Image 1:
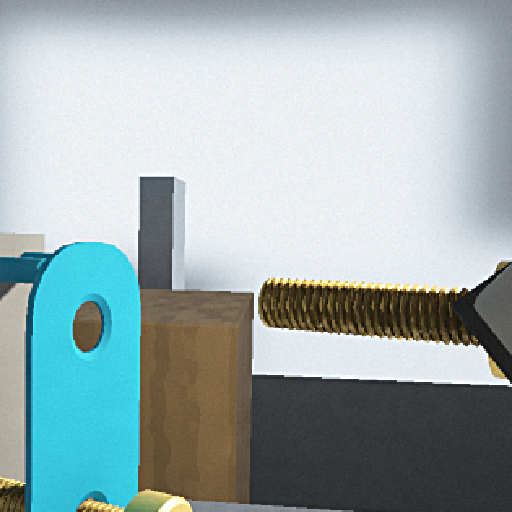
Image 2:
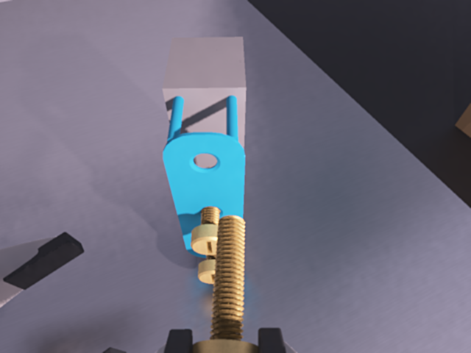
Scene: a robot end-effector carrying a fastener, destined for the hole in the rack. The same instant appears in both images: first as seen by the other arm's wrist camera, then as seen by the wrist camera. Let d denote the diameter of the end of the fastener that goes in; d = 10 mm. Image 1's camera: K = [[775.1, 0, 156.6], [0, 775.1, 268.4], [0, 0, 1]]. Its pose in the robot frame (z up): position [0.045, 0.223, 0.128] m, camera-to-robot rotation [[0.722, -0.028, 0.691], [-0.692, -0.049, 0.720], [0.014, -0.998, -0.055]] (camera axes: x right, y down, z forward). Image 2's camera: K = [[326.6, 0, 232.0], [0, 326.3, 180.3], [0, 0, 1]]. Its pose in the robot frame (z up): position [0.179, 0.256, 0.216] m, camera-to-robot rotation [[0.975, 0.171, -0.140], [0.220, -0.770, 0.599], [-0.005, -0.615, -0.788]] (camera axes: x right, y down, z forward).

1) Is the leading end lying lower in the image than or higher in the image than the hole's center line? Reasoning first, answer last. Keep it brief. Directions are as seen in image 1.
Leading end at (269, 302), hole at (91, 327)
Gap along the axis ≈ 34.2 mm
Pushed straight in, it lands at (124, 292)
Its miss has a component of 37.4 px toward the top of the picture
Scale that way ≈ 4.74 px/mm
Offset = 37.4 / 4.74 = 7.9 mm
Answer: higher
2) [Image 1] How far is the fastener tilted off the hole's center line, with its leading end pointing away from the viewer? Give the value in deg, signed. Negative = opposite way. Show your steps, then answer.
Leading end at (269, 302)
30 mm back along its center line: (426, 313)
If it were straight, that would be at (429, 313)
The difference has a component of 2.0 px toward the viewer
At about 1.42 px/mm, that's 2.0 / 1.42 = 1.4 mm
Its rear end leans asin(1.4 / 30) = 3° that way, so its leading end points away from the viewer
Answer: +3
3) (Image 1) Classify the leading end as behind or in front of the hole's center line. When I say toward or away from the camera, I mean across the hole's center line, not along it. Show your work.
Image 1: leading end at (269, 302), hole at (91, 327)
Image 2: leading end at (231, 221), hole at (205, 163)
Let g be the gap along the axis, d the offset away from image 1's camera, and s the offset downward in image 1
s ≈ -7.9 mm
In image 1 it looks 33.4 mm out along the axis: 0.8 g + 0.6 d + 0.02 s = 33.4
In image 2 it looks 10.6 mm across the axis (right is positive): 1.0 d - 0.03 s = 10.6
Solving: g = 34.2 mm, d = 10.4 mm
Answer: behind
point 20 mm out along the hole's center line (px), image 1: (175, 335)
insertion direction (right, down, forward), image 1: [-0.84, -0.04, 0.54]
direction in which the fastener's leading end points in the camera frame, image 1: [-0.82, -0.04, 0.58]
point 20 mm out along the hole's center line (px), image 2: (203, 200)
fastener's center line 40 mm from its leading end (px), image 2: (226, 340)
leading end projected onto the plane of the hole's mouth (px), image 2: (230, 152)
